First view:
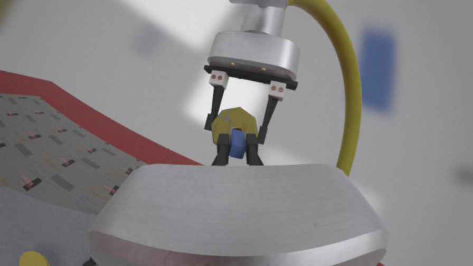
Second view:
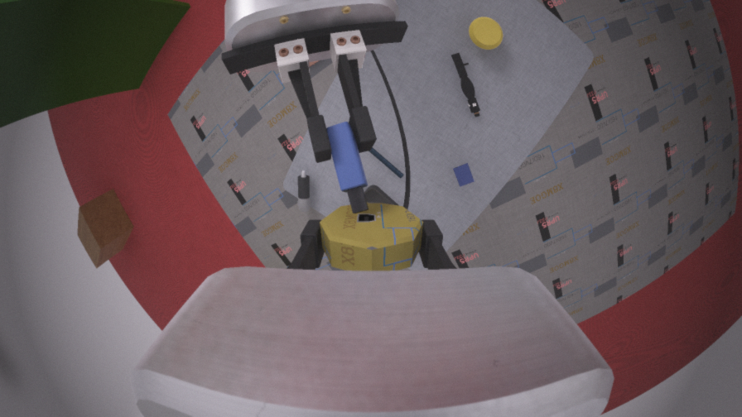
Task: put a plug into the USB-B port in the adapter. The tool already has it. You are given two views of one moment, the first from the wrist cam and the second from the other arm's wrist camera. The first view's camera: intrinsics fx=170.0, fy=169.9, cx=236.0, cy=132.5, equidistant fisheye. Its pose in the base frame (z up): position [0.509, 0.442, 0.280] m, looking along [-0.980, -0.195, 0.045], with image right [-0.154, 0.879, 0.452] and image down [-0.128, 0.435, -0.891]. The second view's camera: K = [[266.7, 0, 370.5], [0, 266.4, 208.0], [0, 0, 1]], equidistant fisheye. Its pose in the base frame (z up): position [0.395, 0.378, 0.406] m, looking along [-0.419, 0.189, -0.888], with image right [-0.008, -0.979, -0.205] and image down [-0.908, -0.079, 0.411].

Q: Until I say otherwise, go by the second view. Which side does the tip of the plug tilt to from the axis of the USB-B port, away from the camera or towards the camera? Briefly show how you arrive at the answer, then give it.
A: If it were straight, the plug would be seen about 67° from end-on
It's seen about 92° from end-on
Its rear end leans 92 - 67 = 25° away from the camera, so its tip points towards the camera
Answer: towards
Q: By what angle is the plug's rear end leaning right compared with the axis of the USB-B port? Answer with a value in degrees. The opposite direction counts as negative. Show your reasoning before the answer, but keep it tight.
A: Tip at (361, 211)
30 mm back along its center line: (345, 154)
If it were straight, that would be at (360, 152)
The difference has a component of 15.6 px left
At about 2.06 px/mm, that's 15.6 / 2.06 = 7.6 mm
Its rear end leans asin(7.6 / 30) = 15° that way, so its tip points right
Answer: -15
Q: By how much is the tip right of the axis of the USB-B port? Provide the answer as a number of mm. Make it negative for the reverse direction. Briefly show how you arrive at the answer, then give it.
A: Tip at (361, 211), USB-B port at (366, 217)
Gap along the axis ≈ 3.9 mm
Pushed straight in, it lands at (361, 218)
Its miss has a component of 5.2 px left
Scale that way ≈ 1.98 px/mm
Offset = 5.2 / 1.98 = 2.6 mm
Answer: -2.6
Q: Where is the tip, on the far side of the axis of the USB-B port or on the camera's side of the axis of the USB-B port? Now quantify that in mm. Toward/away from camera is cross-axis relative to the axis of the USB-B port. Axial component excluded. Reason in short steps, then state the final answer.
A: Tip at (361, 211), USB-B port at (366, 217)
Gap along the axis ≈ 3.9 mm
Pushed straight in, it lands at (361, 218)
Its miss has a component of 0.8 px towards the camera
Scale that way ≈ 0.83 px/mm
Offset = 0.8 / 0.83 = 1.0 mm
Answer: camera's side, 1.0 mm
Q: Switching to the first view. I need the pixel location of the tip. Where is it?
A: (237, 131)
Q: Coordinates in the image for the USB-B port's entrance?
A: (235, 132)
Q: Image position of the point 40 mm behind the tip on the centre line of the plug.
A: (237, 149)
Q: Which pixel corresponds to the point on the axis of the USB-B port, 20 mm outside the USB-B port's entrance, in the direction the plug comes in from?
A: (231, 130)
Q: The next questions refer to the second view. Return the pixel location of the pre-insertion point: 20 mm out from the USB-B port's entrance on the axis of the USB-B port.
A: (366, 179)
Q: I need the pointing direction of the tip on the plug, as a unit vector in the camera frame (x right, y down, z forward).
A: [0.26, 0.96, -0.03]
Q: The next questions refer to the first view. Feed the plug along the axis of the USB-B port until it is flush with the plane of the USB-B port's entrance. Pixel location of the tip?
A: (237, 131)
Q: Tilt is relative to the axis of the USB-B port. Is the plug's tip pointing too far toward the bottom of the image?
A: No
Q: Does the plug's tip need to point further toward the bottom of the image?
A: Yes
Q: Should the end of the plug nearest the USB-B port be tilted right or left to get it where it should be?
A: right
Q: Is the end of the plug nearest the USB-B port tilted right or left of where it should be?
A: left
